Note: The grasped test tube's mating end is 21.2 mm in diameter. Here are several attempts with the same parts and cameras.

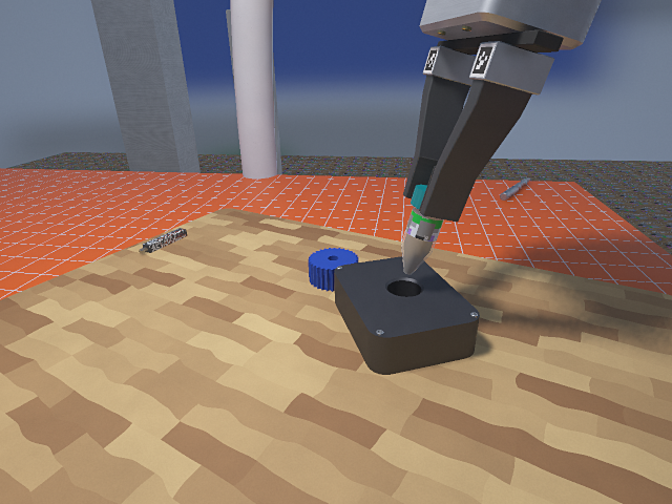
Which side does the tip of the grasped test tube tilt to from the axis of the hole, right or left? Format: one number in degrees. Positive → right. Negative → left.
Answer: -14.3

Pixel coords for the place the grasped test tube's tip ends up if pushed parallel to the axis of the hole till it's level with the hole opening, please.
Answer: (406, 288)

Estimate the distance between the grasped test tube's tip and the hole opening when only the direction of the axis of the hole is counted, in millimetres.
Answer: 12.7 mm

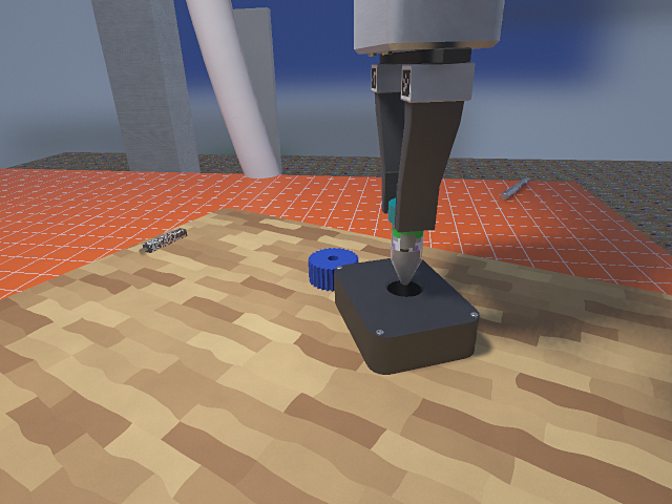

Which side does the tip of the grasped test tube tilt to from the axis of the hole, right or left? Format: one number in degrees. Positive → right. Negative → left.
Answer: 0.2

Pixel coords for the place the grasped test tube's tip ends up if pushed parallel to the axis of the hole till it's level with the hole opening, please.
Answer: (404, 286)

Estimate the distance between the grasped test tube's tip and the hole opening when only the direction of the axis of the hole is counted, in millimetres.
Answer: 3.0 mm

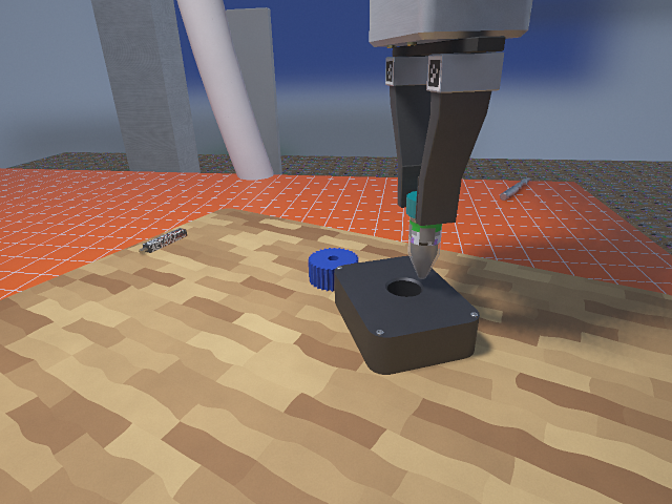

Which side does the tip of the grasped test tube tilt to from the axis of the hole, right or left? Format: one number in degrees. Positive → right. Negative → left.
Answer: 0.4

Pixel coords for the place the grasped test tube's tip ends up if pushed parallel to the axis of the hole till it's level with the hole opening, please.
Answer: (421, 286)

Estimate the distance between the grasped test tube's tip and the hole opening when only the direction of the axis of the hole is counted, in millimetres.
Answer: 7.0 mm

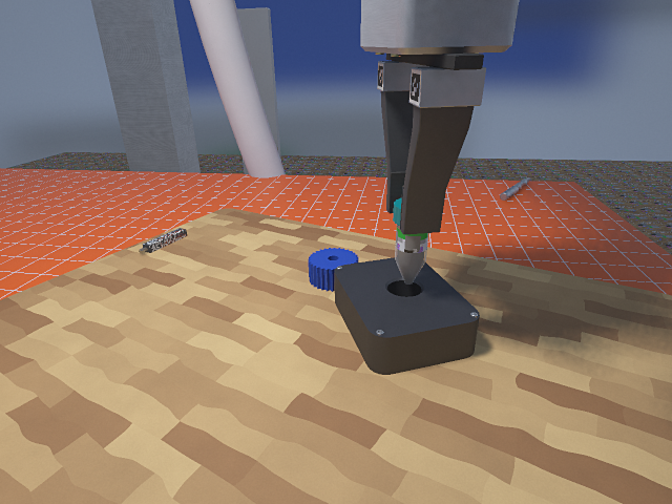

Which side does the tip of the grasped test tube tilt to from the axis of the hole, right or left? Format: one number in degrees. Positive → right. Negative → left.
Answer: -0.7

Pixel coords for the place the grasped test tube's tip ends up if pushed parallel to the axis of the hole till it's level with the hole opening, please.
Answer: (408, 286)

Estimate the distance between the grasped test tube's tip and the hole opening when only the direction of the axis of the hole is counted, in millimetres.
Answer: 2.9 mm

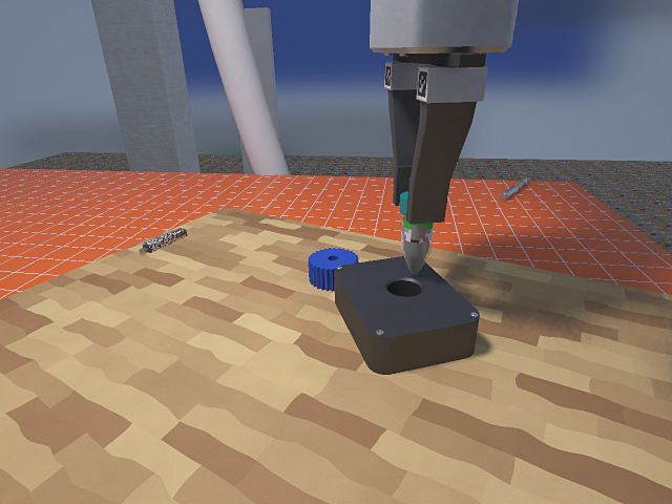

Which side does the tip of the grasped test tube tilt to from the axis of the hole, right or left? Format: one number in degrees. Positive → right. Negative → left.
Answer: 0.0

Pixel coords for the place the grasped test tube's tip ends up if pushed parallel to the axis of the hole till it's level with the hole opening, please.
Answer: (414, 276)

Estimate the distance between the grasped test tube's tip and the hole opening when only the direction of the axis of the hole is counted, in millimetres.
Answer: 2.6 mm

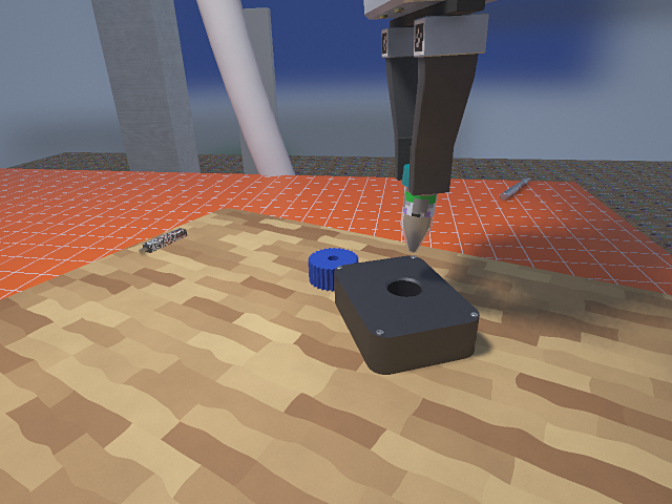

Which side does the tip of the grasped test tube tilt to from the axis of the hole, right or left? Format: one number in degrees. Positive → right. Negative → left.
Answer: -4.2

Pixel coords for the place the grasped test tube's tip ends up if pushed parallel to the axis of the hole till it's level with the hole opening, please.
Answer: (410, 281)

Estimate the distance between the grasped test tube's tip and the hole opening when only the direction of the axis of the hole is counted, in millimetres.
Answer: 23.7 mm

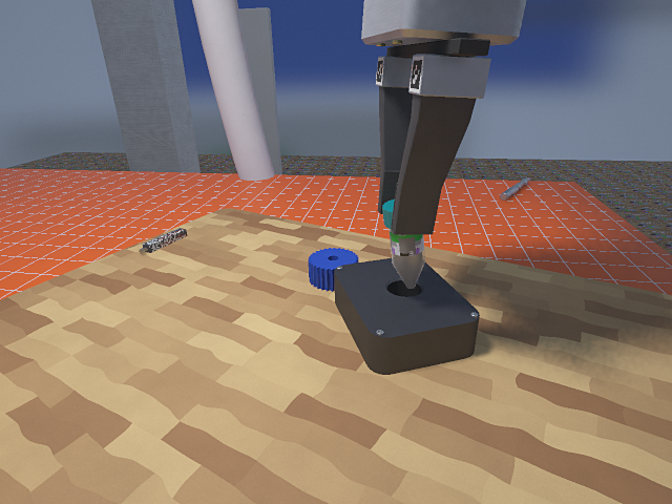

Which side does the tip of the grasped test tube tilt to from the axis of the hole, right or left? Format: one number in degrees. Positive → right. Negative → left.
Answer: 7.2

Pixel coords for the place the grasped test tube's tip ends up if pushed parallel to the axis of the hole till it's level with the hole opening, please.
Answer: (410, 295)

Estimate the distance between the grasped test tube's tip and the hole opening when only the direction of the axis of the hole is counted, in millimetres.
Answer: 6.9 mm

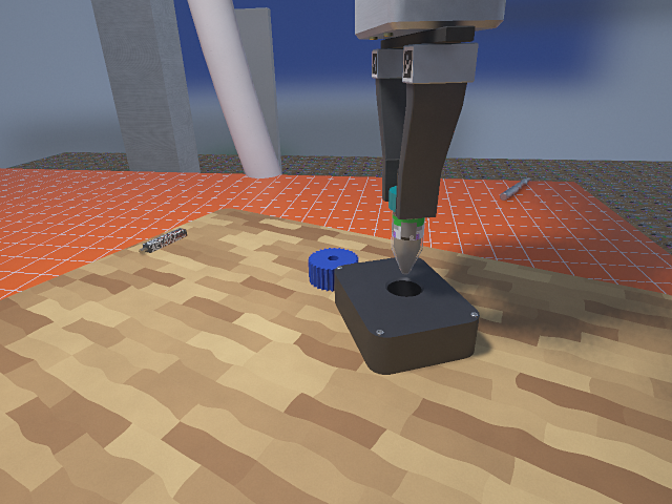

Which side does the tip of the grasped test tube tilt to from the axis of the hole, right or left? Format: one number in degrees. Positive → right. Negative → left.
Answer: 0.0

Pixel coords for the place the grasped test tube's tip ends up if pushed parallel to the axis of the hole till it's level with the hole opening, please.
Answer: (404, 286)

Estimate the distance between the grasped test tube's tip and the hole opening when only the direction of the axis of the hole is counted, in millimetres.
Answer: 11.4 mm
